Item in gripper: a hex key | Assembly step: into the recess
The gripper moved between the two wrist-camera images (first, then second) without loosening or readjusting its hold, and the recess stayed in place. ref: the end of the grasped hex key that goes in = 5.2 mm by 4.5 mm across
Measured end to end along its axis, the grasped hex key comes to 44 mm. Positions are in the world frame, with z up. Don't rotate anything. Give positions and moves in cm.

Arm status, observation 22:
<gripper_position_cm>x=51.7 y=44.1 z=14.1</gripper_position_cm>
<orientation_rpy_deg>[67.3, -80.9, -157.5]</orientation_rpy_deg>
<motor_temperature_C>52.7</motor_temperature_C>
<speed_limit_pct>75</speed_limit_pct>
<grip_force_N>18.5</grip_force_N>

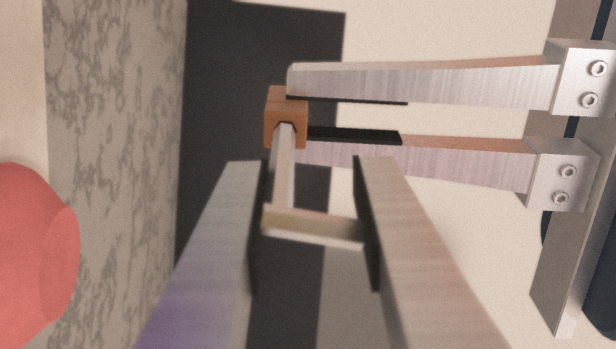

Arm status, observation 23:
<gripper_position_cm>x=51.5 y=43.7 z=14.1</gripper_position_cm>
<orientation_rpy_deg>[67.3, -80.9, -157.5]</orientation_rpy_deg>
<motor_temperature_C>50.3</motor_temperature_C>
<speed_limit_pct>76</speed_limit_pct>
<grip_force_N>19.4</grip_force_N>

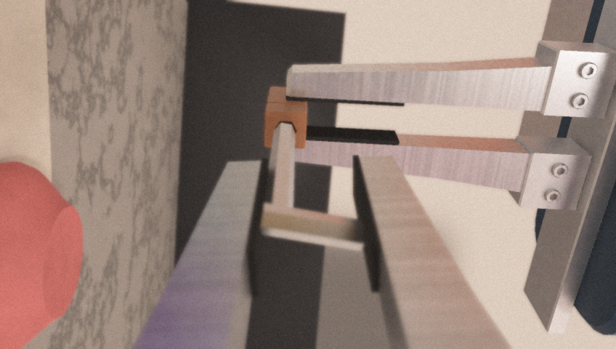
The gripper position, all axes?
x=51.5 y=43.7 z=14.1

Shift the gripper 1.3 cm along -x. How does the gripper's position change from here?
x=-1.3 y=0.0 z=0.0
